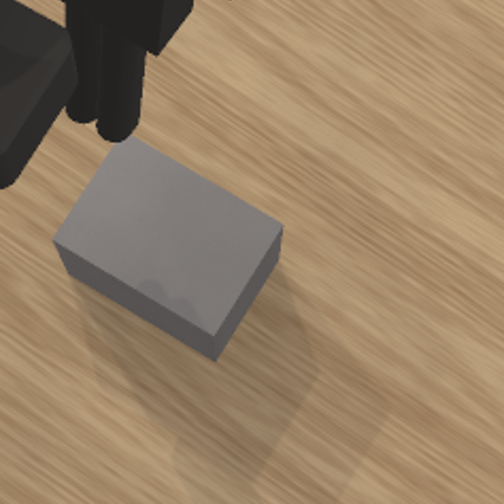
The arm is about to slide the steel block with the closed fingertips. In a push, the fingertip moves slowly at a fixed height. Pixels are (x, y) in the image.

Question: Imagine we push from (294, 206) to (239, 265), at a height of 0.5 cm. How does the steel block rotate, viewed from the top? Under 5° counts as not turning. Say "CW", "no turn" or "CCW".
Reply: CW
